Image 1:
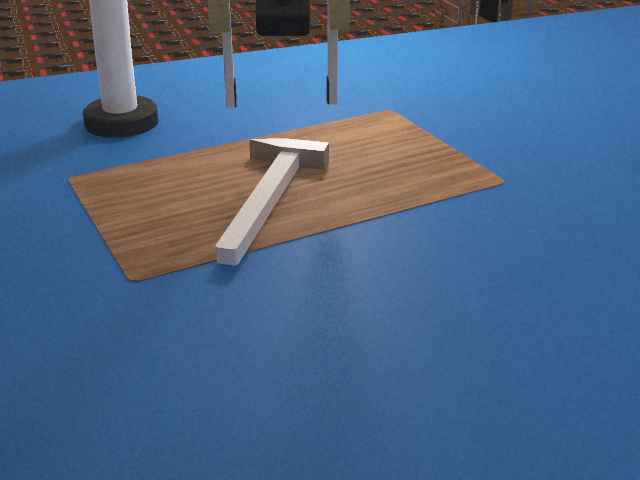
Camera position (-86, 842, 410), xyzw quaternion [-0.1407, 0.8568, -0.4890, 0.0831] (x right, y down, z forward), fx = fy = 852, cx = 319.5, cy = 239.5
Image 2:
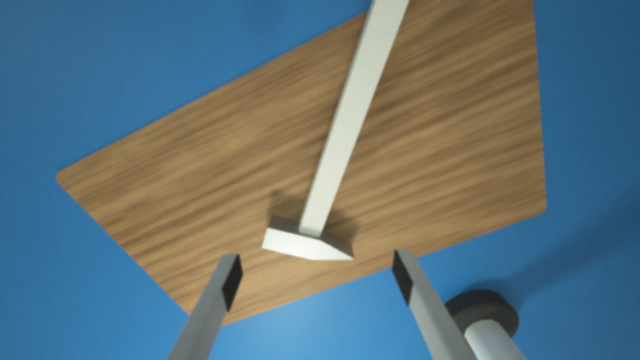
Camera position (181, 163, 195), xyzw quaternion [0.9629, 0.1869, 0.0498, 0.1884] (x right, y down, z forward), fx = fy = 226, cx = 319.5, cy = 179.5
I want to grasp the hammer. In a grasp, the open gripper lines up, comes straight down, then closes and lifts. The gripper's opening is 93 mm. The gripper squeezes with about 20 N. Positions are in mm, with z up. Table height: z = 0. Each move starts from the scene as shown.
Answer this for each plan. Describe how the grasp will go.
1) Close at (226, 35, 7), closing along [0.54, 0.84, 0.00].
It's held firmly, and lifts cleanly.
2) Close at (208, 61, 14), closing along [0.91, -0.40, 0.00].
A finger hits the hammer on the way in.
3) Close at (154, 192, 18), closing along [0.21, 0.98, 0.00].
The fingers miss it, and close on air.
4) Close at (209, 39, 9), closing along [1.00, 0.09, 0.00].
A finger hits the hammer on the way in.
